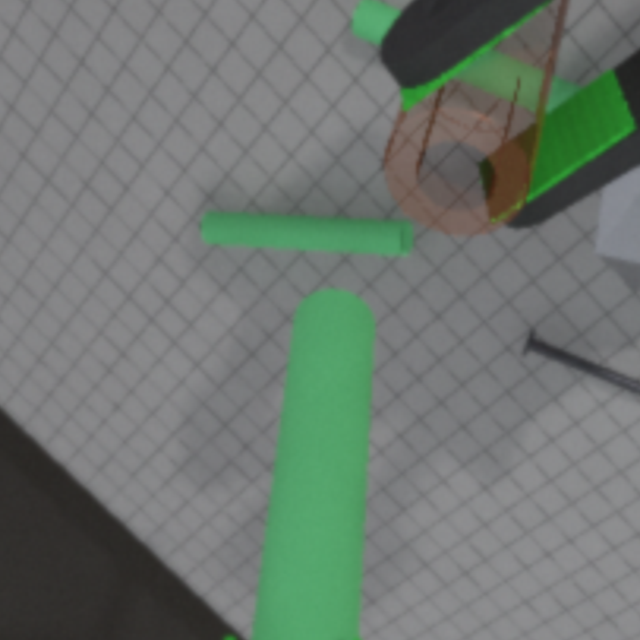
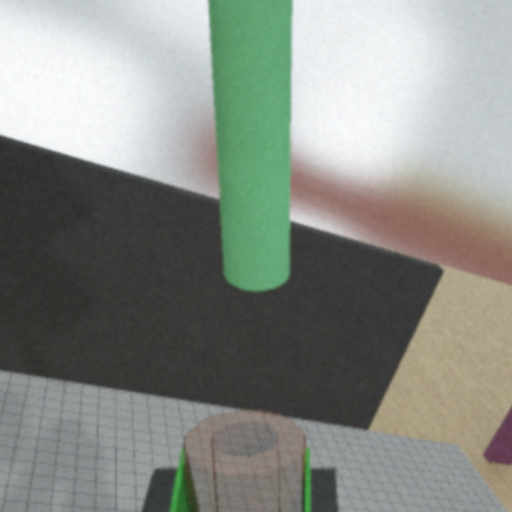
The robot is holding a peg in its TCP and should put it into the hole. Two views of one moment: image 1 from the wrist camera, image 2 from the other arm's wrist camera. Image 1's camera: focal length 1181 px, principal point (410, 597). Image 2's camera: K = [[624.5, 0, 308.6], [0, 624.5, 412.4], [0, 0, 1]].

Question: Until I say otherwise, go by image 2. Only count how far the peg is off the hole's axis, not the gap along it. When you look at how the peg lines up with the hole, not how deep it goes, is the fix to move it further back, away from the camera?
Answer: No

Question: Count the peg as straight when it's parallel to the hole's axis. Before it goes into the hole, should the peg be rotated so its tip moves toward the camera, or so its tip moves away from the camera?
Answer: It should be rotated so its tip moves toward the camera.

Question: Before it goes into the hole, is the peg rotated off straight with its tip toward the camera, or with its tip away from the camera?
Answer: It's rotated with its tip away from the camera.

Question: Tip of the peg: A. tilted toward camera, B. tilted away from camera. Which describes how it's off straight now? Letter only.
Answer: B

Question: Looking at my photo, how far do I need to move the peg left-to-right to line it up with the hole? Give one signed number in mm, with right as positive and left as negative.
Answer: -3 mm

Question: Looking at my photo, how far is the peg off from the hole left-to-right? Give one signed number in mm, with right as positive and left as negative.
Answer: +3 mm
